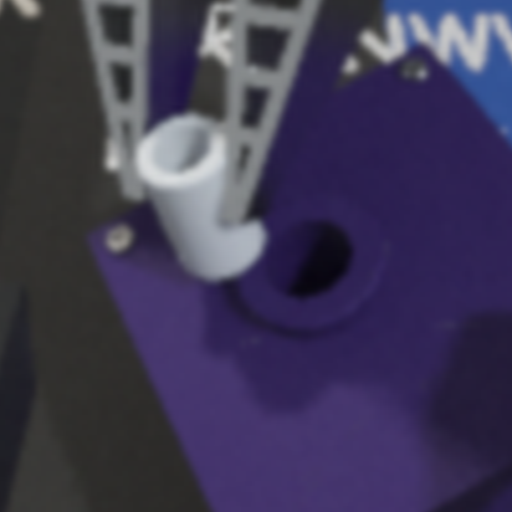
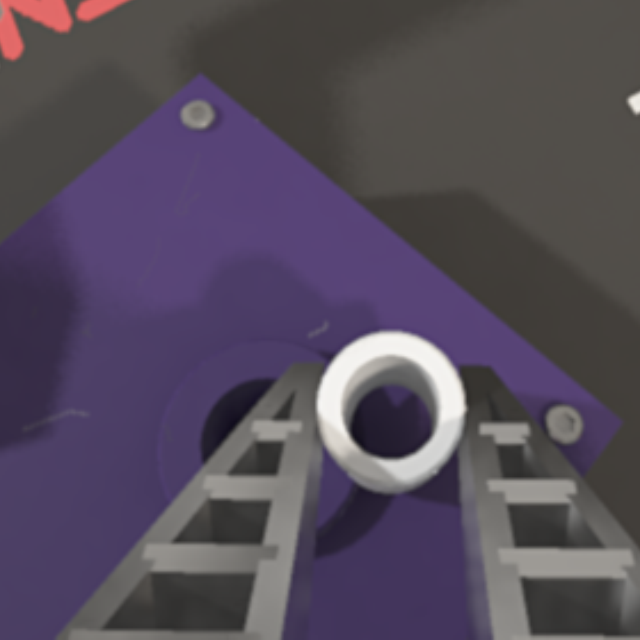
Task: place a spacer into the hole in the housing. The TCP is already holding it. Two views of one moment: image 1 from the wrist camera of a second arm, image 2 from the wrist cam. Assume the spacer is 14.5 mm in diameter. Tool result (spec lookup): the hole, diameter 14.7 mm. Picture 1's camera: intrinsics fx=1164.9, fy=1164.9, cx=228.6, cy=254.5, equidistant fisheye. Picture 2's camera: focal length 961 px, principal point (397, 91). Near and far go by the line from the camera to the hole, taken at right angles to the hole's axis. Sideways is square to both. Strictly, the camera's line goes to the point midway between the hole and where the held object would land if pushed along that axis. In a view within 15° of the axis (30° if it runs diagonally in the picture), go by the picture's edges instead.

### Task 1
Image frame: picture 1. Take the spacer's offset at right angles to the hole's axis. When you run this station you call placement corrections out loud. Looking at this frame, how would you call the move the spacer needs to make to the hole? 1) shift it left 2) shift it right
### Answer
2

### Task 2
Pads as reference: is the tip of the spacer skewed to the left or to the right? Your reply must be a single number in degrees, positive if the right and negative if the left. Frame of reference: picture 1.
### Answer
0

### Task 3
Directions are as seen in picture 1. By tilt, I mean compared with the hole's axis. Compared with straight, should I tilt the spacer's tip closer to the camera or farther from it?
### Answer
Farther from the camera.

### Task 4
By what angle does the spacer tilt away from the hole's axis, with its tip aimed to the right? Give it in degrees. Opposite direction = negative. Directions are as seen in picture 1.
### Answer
-6

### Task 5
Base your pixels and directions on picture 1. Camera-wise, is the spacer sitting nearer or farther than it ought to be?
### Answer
farther

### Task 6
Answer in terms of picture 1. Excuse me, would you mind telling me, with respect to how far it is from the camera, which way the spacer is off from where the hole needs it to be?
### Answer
Too far from the camera

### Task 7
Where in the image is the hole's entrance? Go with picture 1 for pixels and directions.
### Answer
(308, 258)

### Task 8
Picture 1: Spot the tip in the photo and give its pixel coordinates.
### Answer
(220, 242)

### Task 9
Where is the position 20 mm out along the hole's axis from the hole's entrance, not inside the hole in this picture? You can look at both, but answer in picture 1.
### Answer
(271, 189)

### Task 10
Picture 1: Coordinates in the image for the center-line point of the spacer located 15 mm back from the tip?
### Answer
(196, 184)

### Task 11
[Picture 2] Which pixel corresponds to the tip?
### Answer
(391, 427)

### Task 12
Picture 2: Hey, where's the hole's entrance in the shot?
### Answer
(262, 439)

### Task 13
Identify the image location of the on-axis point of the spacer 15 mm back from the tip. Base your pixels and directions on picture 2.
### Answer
(391, 414)

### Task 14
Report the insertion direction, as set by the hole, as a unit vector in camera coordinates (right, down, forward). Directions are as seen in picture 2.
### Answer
[-0.04, 0.52, 0.86]

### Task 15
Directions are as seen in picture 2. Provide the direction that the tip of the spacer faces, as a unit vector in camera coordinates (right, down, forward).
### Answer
[-0.01, 0.41, 0.91]

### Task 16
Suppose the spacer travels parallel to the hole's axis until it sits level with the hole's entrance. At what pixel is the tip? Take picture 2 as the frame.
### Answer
(390, 429)

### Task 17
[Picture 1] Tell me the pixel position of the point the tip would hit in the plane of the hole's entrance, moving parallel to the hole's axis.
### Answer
(222, 246)
